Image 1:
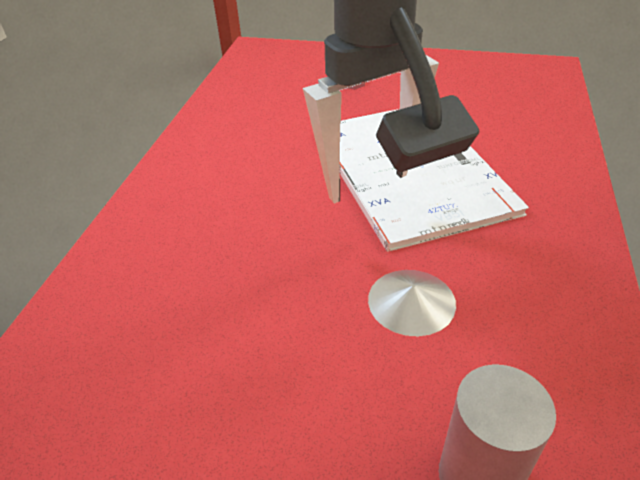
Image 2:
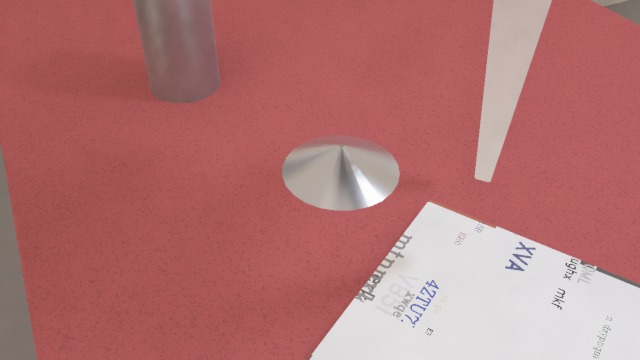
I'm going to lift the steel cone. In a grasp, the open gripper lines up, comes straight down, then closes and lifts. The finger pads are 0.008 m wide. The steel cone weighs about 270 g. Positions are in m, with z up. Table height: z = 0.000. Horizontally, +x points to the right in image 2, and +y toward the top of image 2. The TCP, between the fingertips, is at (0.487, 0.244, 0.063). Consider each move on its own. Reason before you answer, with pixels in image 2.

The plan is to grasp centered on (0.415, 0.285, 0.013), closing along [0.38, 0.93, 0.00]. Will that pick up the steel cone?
Open fingertips: (339, 190) and (373, 131)
Their height above the table: 0.013 m
Way in: clear.
The fingers overlap it by 0.004 m from their tips.
They meet a corner or a slope.
That's too steep for friction to hold.
Answer: No.

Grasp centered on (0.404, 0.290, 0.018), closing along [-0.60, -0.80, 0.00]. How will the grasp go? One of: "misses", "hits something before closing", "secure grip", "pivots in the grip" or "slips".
Open fingertips: (309, 175) and (368, 125)
Their height above the table: 0.018 m
Way in: clear.
The fingers overlap it by 0.003 m from their tips.
They meet a corner or a slope.
That's too steep for friction to hold.
Answer: slips
